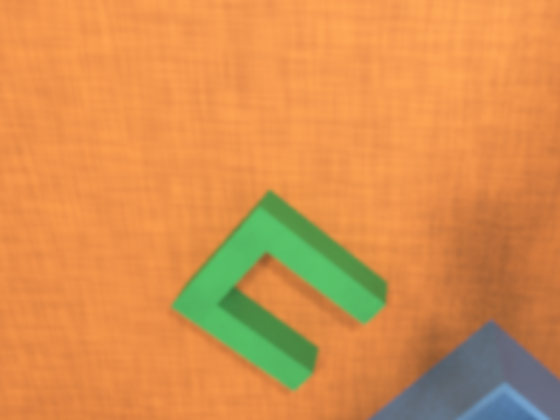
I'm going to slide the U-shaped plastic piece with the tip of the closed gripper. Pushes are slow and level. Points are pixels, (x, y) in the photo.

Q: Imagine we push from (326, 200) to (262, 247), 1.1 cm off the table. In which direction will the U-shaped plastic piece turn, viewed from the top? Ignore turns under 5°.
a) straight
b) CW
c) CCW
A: c
